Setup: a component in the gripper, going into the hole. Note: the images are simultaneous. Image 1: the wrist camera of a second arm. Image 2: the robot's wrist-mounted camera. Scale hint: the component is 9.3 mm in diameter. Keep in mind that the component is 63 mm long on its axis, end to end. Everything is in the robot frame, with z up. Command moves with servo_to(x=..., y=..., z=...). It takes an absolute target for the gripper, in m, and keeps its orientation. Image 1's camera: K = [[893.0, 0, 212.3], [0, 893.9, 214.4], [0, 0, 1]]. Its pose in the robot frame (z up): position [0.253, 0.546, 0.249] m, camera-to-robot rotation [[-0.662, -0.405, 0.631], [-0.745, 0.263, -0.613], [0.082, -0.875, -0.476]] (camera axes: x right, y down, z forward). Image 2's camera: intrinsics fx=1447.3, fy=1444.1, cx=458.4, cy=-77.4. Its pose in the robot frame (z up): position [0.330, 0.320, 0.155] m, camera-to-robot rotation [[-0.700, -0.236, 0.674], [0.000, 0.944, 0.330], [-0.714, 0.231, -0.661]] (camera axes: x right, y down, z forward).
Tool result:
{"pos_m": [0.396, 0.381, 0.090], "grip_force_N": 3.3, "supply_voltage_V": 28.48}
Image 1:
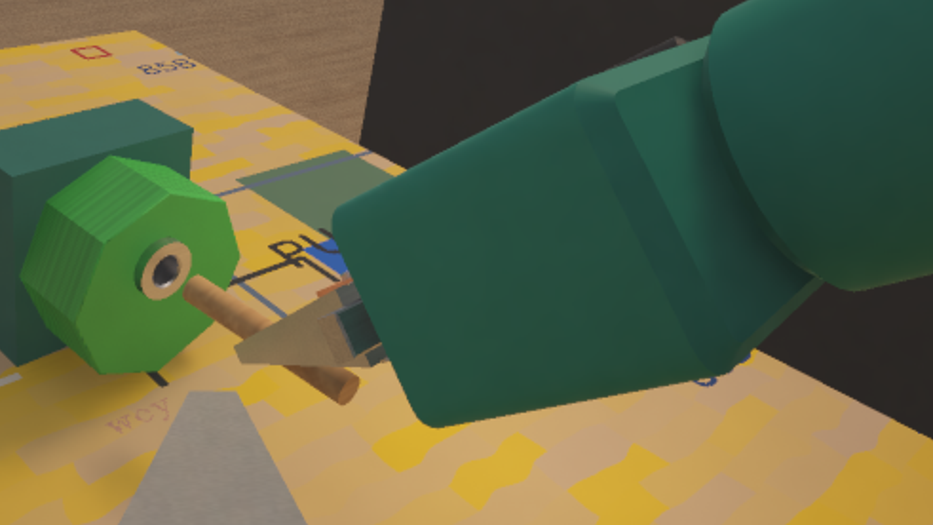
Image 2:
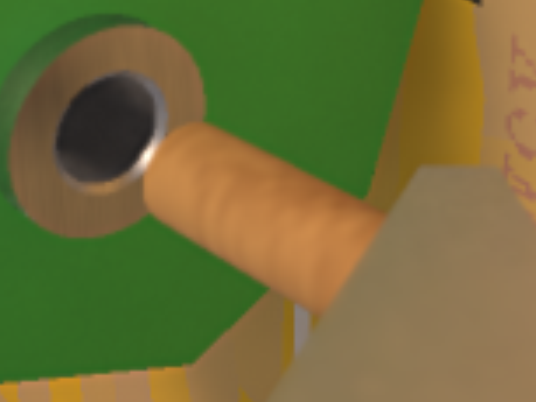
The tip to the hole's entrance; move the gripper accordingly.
servo_to(x=0.409, y=0.382, z=0.090)
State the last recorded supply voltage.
28.48 V
